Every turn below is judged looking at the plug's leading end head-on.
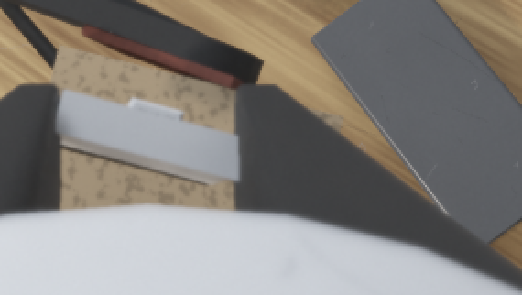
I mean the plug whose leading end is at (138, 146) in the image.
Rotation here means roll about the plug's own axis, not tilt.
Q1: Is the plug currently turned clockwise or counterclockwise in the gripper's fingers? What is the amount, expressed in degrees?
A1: 14° counterclockwise

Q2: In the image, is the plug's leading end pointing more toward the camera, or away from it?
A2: Away

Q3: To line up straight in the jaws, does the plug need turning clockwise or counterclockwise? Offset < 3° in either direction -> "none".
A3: Clockwise
